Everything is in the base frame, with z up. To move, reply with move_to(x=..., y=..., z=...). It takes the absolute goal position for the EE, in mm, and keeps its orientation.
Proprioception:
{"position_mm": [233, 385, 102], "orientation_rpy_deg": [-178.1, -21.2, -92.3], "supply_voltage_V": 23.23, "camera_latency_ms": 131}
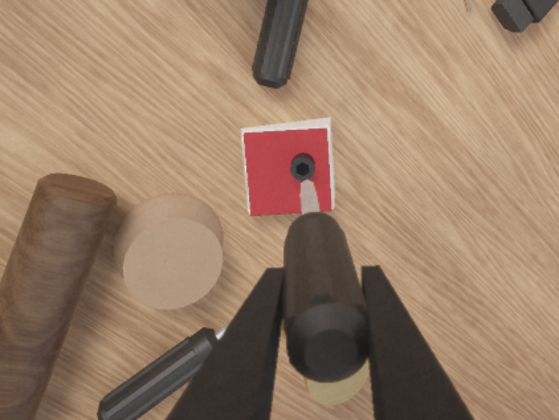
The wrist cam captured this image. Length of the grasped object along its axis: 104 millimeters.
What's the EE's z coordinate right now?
102
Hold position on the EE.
move_to(x=233, y=385, z=102)
